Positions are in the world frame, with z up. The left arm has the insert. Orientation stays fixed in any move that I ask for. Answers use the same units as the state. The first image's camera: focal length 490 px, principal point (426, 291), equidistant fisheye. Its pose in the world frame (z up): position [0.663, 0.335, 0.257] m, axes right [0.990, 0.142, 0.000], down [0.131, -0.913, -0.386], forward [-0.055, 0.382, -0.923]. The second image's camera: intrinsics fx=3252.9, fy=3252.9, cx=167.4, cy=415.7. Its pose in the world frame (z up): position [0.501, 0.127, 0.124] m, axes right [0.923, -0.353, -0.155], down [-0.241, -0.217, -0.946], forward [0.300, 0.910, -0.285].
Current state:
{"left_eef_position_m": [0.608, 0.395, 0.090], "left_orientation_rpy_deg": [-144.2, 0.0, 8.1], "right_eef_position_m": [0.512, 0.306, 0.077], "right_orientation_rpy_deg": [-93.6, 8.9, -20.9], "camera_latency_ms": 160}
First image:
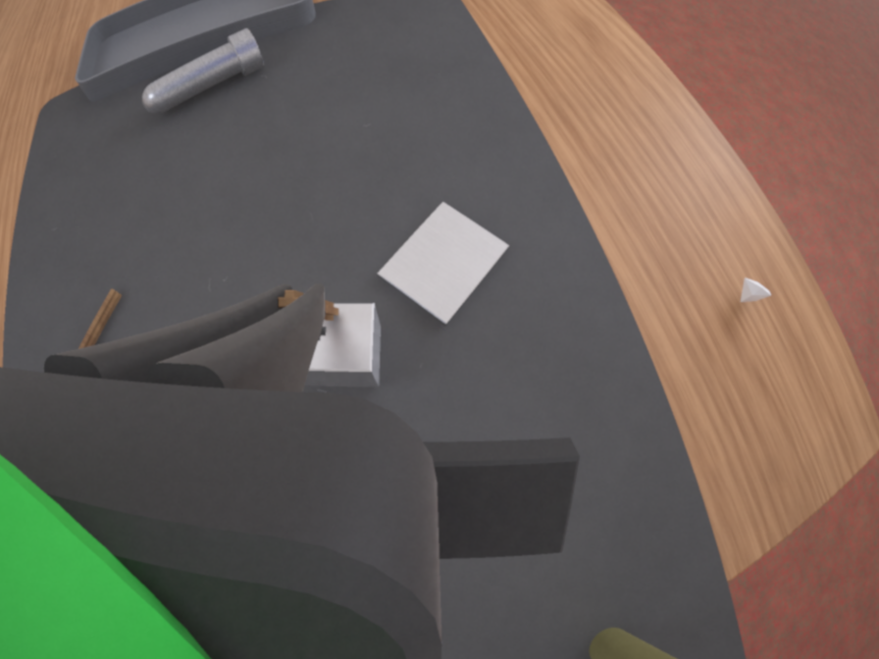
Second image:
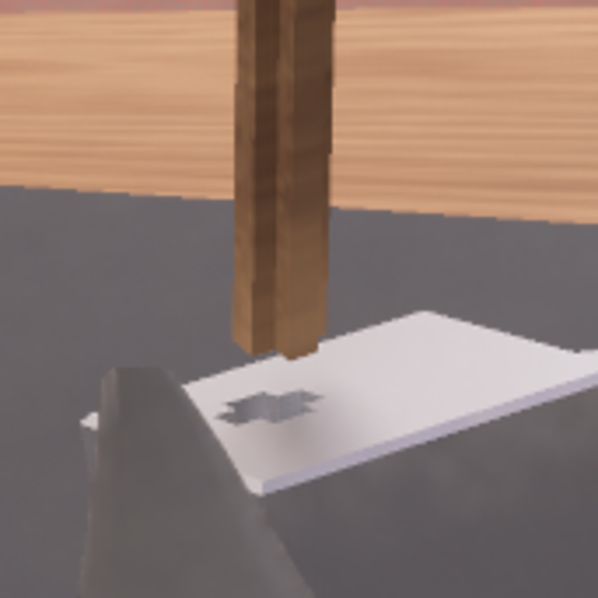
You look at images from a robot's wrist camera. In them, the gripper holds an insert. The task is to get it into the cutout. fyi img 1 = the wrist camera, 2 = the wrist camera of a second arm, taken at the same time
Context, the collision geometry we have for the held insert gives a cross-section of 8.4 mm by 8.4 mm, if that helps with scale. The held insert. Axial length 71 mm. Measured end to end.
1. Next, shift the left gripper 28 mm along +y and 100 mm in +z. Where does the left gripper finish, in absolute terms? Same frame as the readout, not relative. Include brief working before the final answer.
Now at [0.608, 0.395, 0.090]
Move by [0.000, 0.028, 0.100]
x: 0.608 + 0.000 = 0.608
y: 0.395 + 0.028 = 0.423
z: 0.090 + 0.100 = 0.190
Final answer: [0.608, 0.423, 0.190]
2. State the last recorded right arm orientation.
[-93.6, 8.9, -20.9]
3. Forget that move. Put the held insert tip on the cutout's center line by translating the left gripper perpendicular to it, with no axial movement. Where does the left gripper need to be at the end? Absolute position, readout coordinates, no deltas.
[0.602, 0.385, 0.090]
